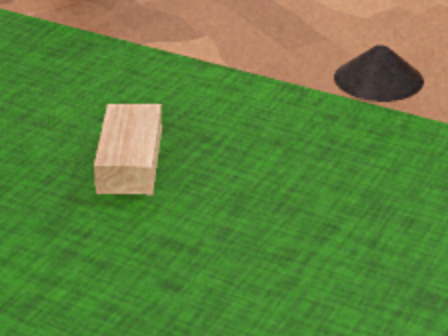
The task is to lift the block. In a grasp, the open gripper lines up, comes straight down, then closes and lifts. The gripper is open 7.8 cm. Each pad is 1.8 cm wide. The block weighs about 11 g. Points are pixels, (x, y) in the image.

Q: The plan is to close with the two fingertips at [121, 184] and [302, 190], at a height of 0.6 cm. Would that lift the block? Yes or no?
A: No
